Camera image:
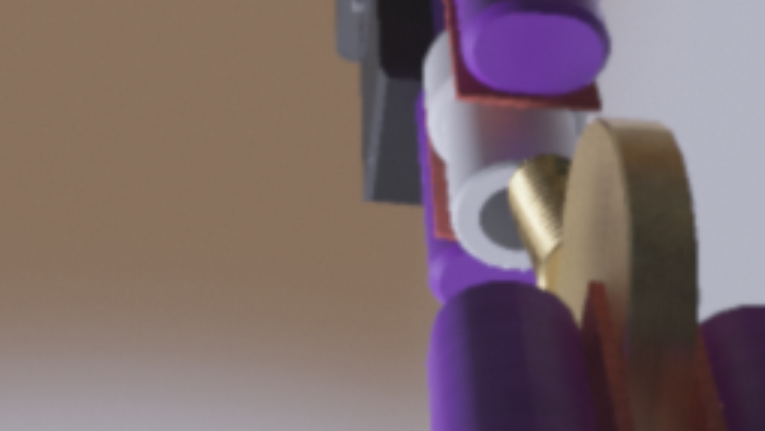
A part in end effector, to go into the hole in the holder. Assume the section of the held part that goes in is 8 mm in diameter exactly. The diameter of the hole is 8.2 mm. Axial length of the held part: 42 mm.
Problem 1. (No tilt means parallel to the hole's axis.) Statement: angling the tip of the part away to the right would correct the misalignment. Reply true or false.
true

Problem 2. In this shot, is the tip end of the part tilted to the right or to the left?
It's tilted to the left.

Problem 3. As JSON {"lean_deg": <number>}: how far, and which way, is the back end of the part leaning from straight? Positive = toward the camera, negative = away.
{"lean_deg": 17}

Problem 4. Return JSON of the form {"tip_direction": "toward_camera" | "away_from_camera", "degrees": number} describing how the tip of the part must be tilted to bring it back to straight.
{"tip_direction": "toward_camera", "degrees": 17}

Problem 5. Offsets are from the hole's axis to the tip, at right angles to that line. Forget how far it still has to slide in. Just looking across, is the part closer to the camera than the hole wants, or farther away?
closer

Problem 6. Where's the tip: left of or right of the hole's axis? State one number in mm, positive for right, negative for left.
3

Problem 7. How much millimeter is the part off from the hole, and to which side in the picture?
3 mm to the right
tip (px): [549, 191]
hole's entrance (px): [521, 218]
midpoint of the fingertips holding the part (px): [622, 355]
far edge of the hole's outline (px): [527, 251]
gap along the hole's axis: 1 mm
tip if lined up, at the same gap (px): [523, 227]
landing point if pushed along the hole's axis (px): [547, 182]
